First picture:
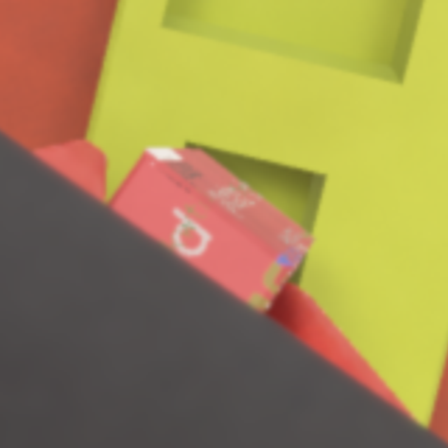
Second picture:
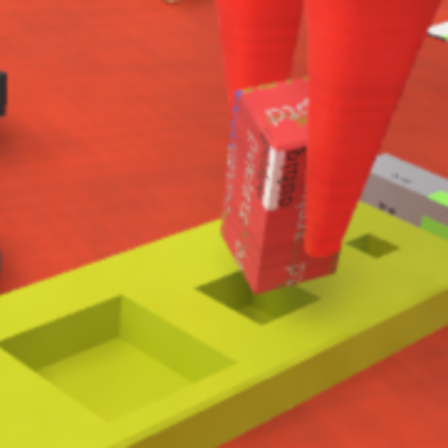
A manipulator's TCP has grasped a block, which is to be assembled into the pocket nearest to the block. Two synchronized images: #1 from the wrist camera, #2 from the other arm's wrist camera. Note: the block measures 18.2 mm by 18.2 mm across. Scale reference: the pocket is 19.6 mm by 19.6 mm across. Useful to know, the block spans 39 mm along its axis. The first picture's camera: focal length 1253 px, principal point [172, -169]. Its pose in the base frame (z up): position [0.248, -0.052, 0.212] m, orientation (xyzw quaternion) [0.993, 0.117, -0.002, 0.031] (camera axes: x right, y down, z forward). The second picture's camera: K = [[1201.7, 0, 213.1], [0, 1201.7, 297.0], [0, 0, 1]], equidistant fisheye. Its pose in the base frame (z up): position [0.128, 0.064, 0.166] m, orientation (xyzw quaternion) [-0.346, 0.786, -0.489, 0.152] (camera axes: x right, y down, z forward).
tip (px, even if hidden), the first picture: [215, 252]
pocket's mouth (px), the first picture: [239, 227]
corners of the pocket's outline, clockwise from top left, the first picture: [185, 140], [327, 174], [292, 312], [151, 279]
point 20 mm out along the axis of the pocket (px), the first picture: [246, 290]
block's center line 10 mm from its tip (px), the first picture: [204, 259]
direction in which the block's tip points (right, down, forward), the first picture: [0.16, 0.24, 0.96]
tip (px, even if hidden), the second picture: [277, 255]
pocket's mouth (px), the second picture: [258, 293]
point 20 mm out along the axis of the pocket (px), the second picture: [269, 207]
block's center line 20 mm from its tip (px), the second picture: [288, 185]
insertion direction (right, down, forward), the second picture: [-0.10, 0.87, 0.47]
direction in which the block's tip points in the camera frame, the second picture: [-0.07, 0.67, 0.74]
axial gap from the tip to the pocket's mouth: 10.4 mm
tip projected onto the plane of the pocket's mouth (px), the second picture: [270, 299]
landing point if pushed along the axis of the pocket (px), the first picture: [213, 222]

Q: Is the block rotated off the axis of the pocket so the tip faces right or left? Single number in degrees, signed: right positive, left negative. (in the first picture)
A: 7

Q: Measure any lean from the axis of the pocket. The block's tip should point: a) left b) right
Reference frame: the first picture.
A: a

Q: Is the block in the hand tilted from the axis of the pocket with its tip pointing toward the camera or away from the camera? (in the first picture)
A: away

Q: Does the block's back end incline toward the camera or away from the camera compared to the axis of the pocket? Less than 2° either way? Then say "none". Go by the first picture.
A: toward

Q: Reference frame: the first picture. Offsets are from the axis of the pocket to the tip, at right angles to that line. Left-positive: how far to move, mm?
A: -3.4 mm

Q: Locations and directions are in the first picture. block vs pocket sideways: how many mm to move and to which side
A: 3.4 mm, right

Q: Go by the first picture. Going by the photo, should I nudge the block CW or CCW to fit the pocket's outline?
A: Nudge it 22° CCW.
